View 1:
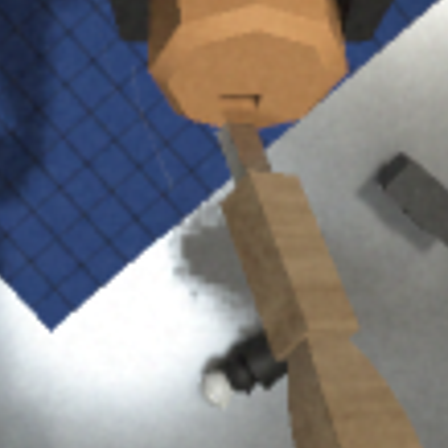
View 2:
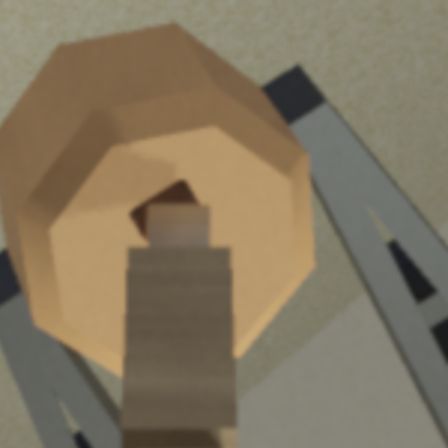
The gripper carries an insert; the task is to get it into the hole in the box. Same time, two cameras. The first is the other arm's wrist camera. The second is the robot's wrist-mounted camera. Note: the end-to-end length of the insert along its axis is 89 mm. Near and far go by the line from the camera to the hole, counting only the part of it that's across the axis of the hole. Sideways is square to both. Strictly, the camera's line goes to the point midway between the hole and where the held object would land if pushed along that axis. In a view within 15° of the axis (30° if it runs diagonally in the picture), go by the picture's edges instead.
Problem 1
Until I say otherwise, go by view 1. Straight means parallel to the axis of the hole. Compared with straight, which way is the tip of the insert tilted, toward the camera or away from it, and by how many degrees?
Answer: Toward the camera, 3°

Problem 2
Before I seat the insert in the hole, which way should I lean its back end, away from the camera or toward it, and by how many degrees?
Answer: Toward the camera, by 3 degrees.

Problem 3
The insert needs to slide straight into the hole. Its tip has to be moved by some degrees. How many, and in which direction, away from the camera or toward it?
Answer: 3 degrees, away from the camera.

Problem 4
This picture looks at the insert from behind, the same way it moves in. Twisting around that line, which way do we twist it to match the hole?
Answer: Counterclockwise.

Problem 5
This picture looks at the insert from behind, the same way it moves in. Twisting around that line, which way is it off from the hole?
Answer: Clockwise.

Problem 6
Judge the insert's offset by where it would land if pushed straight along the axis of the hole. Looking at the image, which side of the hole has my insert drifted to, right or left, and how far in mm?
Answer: Left, 0.8 mm

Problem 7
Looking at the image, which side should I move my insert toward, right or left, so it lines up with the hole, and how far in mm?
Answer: Right, 0.8 mm

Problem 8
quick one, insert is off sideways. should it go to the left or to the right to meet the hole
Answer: to the right

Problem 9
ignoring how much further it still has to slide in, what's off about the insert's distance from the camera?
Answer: it's too far

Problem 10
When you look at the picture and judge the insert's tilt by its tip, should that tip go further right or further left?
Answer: The tip should go further right.

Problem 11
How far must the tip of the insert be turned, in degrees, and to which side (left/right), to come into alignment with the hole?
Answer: 14 degrees, right

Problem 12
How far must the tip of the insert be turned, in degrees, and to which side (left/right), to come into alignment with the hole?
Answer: 14 degrees, right
